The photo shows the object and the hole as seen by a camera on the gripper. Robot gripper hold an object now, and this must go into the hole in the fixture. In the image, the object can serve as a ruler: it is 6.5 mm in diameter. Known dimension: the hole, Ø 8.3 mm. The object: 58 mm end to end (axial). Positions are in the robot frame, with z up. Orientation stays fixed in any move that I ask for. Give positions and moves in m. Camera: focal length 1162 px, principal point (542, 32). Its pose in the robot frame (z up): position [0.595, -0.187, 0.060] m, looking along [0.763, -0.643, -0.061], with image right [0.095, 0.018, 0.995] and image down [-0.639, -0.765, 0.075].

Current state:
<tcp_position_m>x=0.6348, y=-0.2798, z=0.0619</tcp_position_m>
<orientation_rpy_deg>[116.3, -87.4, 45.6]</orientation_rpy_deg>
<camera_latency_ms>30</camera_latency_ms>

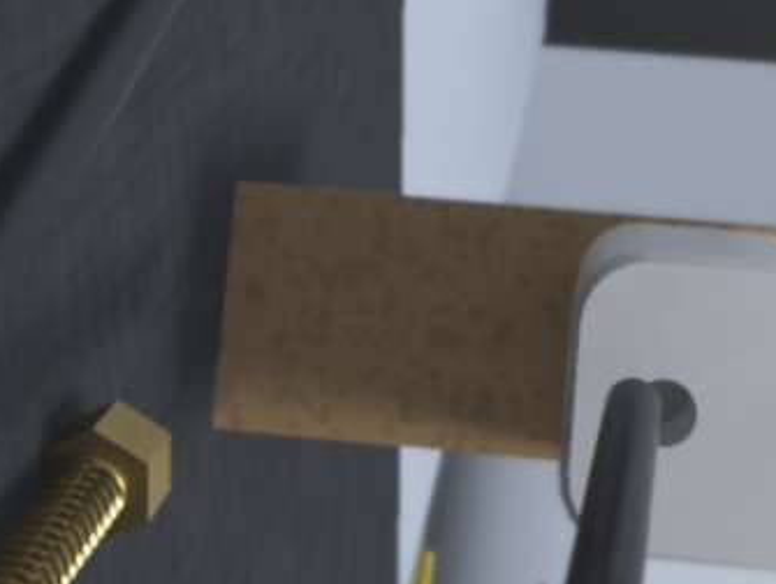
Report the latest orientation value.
[116.3, -87.4, 45.6]

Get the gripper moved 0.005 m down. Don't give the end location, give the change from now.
x=0.0000, y=0.0000, z=-0.0050

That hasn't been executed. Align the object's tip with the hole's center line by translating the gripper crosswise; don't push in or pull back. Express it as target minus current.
x=-0.0023, y=-0.0023, z=0.0043
